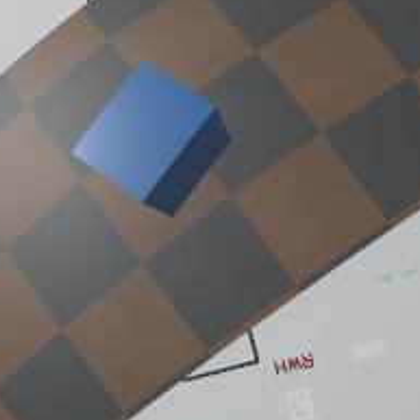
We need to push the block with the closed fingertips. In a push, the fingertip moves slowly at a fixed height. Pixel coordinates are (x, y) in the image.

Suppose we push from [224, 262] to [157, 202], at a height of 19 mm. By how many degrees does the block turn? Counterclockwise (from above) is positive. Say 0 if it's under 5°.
-20
